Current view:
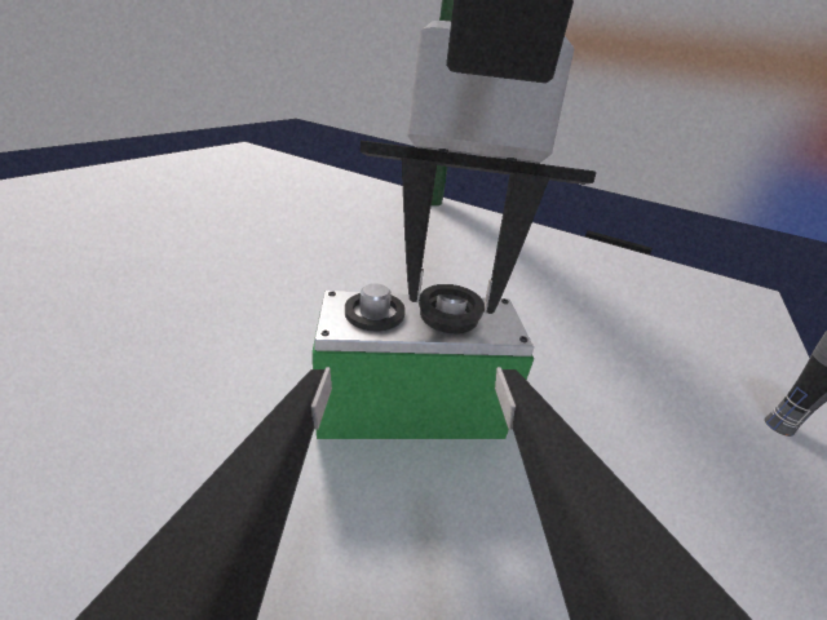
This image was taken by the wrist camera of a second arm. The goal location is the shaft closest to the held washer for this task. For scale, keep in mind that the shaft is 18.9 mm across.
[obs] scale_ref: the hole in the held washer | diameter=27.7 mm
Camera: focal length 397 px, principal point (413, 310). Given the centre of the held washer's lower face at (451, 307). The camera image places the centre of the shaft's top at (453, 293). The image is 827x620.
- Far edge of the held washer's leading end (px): (454, 290)
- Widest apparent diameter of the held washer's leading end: 65 px
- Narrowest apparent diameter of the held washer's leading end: 35 px
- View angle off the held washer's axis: 57 degrees
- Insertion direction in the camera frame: [-0.10, 0.82, 0.56]
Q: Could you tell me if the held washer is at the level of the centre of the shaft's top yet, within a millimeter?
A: Yes
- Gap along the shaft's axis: 0.3 mm
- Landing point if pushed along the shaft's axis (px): (450, 307)
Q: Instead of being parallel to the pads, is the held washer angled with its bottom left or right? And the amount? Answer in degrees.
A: Can't tell exactly from this view: probably between 22 degrees left and 18 degrees right. A closer look or another angle would help.
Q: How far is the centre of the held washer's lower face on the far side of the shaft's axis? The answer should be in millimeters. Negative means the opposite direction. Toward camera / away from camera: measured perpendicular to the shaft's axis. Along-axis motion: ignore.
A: -16.6
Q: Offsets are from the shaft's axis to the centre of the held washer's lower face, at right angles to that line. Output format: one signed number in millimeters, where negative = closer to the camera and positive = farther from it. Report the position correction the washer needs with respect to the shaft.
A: 16.6
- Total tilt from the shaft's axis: 1 degree
